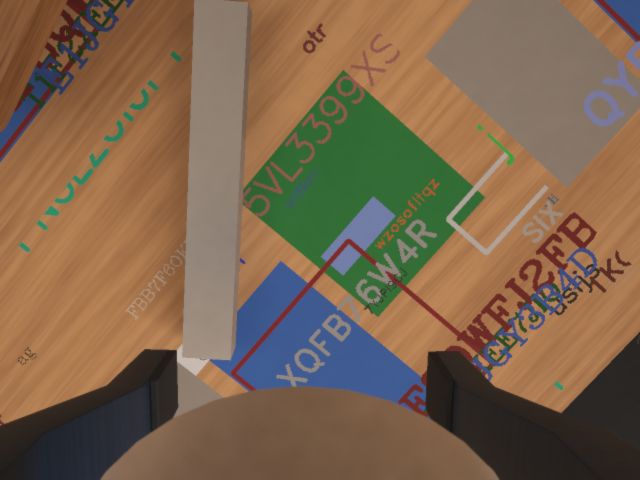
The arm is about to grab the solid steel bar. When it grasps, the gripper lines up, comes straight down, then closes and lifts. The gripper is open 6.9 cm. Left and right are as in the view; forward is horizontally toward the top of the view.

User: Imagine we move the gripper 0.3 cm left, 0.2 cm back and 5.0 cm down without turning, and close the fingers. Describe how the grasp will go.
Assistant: A finger hits the solid steel bar on the way in.

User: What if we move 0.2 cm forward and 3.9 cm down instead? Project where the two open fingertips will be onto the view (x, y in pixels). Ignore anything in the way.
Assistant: [203, 326] and [402, 328]

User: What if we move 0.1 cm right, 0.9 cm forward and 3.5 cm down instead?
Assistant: [203, 311] and [408, 312]

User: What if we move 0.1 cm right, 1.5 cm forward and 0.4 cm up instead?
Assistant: [174, 330] and [432, 332]

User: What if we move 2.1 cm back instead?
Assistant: [179, 447] and [422, 448]

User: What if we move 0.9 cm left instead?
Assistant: [145, 378] and [394, 380]

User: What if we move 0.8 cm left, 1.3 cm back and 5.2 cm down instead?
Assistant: [188, 354] and [374, 355]
